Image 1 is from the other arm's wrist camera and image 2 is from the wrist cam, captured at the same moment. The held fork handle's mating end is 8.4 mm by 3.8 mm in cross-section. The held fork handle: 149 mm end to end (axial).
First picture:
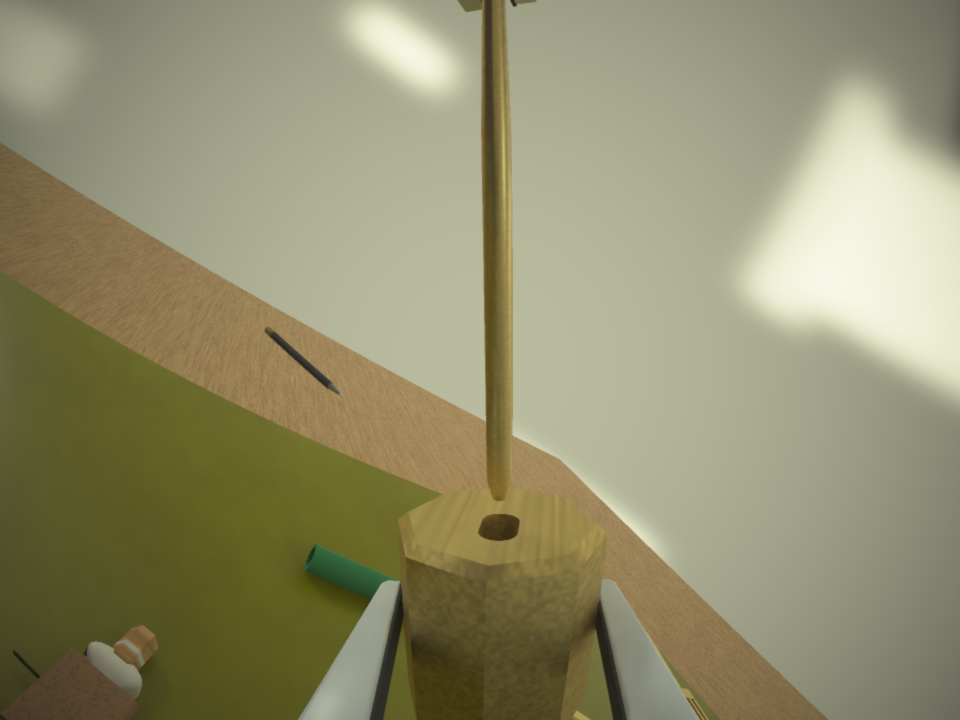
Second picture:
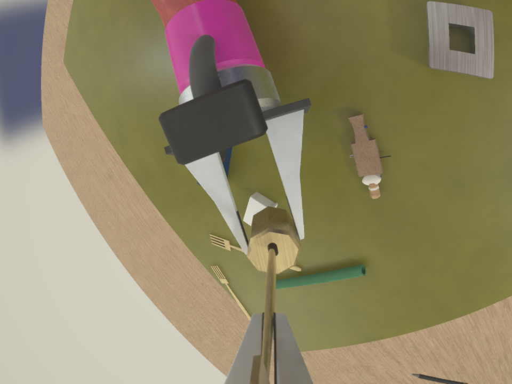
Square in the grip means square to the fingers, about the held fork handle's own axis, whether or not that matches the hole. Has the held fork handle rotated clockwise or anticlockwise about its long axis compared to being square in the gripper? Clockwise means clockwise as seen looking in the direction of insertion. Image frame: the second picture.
Anticlockwise

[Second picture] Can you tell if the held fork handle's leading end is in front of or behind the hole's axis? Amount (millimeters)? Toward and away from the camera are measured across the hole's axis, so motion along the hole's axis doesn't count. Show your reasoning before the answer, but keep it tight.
The second picture: leading end at (272, 252), hole at (272, 249)
The first picture: leading end at (499, 492), hole at (499, 526)
Let g be the gap along the axis, d the offset away from the second picture's camera, and s the offset to the right in the second picture
s ≈ -0.3 mm
In the second picture it looks 2.0 mm out along the axis: 0.5 g + 0.87 d = 2.0
In the first picture it looks 5.7 mm out along the axis: 0.91 g + 0.41 d + 0.1 s = 5.7
Solving: g = 7.1 mm, d = -1.8 mm
Answer: In front, 1.8 mm

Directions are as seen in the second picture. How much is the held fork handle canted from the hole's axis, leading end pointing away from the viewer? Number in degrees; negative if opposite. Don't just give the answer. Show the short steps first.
If it were straight, the held fork handle would be seen about 31° from end-on
It's seen about 18° from end-on
Its rear end leans 31 - 18 = 13° toward the viewer, so its leading end points away from the viewer
Answer: 13

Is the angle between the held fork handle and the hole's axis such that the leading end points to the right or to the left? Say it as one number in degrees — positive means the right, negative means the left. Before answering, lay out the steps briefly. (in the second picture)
Leading end at (272, 252)
50 mm back along its center line: (270, 285)
If it were straight, that would be at (274, 303)
The difference has a component of 3.0 px to the left
At about 2.06 px/mm, that's 3.0 / 2.06 = 1.5 mm
Its rear end leans asin(1.5 / 50) = 2° that way, so its leading end points to the right
Answer: 2
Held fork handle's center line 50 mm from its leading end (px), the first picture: (497, 173)
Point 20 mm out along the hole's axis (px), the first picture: (502, 415)
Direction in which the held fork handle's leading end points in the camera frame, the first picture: [0.02, 0.95, 0.31]
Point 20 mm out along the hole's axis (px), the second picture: (273, 265)
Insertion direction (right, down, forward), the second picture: [0.03, -0.30, 0.95]
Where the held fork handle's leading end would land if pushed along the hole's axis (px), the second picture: (272, 247)
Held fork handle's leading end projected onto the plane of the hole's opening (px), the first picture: (498, 530)
